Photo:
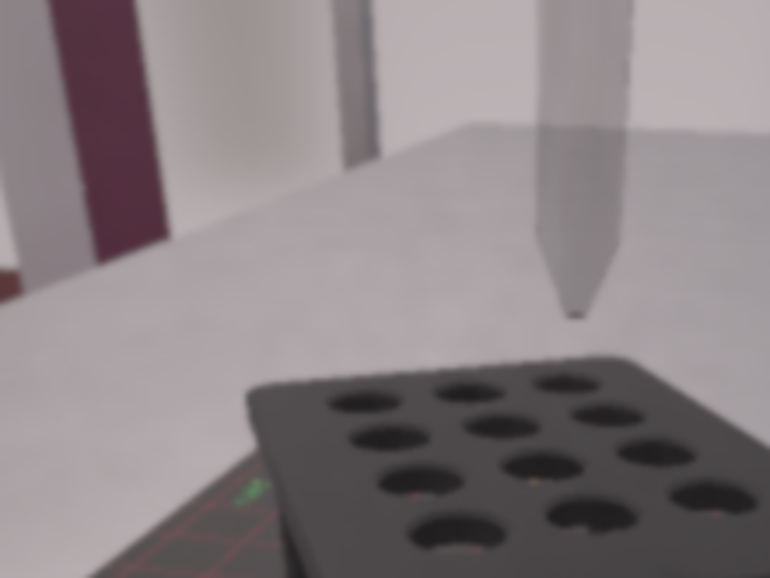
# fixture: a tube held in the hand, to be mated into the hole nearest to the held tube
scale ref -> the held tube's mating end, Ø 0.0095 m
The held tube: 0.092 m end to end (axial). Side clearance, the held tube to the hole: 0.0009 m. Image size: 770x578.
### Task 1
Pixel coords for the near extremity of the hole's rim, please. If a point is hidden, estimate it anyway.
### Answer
[591, 531]

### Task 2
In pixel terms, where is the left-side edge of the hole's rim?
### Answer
[546, 510]

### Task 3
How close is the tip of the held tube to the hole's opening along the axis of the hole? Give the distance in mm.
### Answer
23.1 mm

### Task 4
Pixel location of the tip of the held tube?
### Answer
[575, 316]

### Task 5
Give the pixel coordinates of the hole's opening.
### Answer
[592, 512]

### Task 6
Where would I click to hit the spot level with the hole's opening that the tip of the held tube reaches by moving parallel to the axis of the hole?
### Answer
[569, 505]

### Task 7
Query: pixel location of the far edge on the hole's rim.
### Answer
[592, 494]

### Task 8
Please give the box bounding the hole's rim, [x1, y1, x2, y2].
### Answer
[546, 494, 637, 531]

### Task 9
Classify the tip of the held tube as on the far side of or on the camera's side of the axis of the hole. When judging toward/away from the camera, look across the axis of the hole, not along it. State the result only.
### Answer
far side

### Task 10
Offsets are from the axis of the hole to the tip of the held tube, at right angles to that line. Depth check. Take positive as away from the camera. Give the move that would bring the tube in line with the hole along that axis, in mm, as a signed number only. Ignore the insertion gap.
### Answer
-1.8

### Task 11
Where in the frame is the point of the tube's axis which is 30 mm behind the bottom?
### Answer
[585, 10]
